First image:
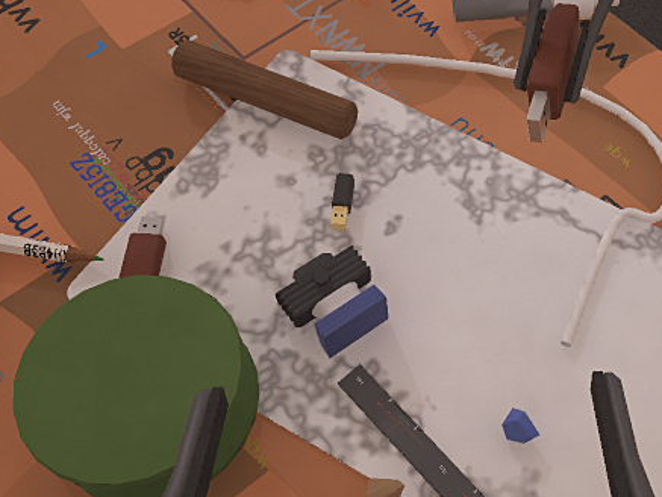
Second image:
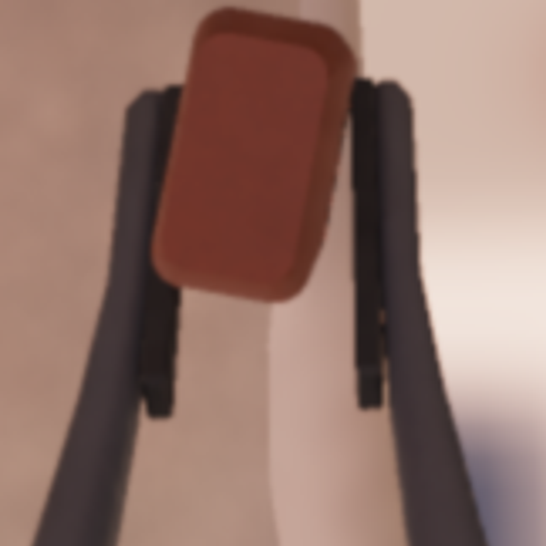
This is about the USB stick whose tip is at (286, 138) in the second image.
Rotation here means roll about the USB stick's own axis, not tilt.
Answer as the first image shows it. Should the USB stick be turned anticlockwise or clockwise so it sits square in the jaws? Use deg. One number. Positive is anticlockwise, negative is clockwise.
-13
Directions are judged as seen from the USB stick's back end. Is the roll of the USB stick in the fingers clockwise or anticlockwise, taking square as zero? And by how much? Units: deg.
13° clockwise
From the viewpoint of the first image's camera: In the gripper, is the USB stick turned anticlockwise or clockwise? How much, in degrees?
13° anticlockwise
